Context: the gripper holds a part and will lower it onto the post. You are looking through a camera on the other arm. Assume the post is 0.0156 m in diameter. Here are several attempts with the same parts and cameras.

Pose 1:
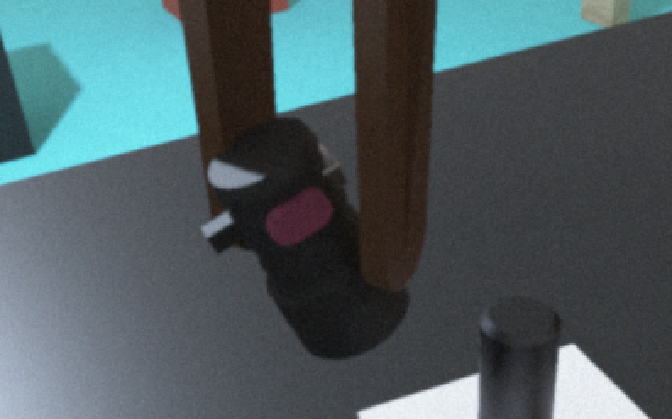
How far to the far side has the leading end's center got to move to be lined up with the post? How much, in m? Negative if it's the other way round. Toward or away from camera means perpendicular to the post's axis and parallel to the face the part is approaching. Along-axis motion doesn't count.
+0.0086
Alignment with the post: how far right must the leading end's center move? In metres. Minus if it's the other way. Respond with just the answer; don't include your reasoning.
+0.0313

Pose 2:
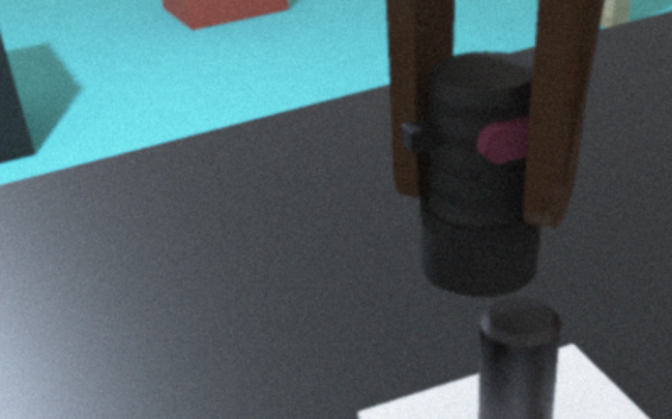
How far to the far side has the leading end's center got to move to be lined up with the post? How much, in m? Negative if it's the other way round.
-0.0016
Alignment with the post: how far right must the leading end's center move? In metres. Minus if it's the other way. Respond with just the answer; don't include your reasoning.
+0.0083

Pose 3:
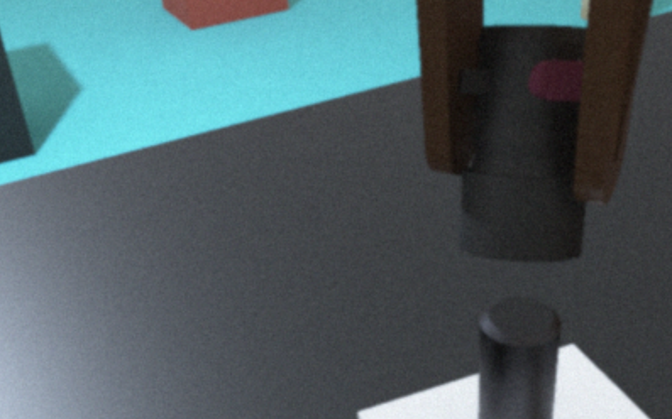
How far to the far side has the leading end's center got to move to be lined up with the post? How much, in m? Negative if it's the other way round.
+0.0029
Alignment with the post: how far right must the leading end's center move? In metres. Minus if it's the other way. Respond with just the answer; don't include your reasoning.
+0.0009

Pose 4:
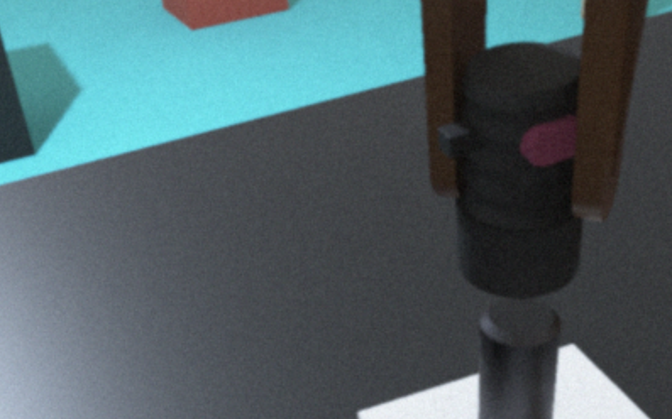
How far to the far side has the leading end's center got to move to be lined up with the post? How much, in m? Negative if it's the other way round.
+0.0018
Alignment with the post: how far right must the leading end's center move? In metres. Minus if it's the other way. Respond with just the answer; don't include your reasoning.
+0.0011

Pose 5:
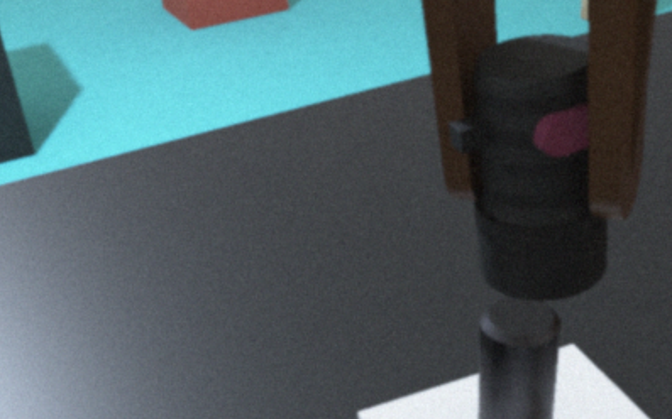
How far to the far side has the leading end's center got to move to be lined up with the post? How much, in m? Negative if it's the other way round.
+0.0063
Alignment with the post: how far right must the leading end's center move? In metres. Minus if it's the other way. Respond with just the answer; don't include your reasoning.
-0.0033

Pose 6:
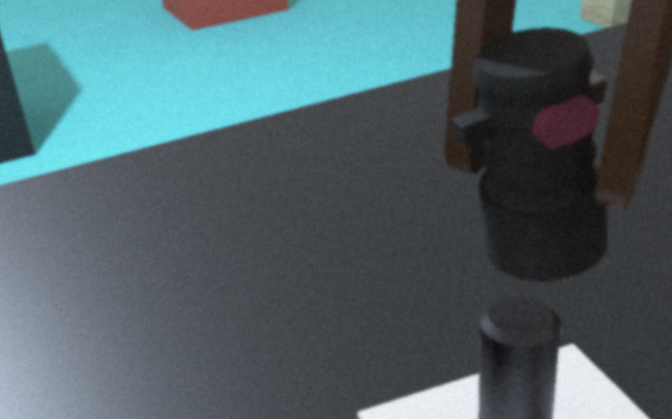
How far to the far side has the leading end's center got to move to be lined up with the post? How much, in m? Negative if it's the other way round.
-0.0025
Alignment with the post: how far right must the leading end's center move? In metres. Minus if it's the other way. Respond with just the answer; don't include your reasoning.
-0.0039
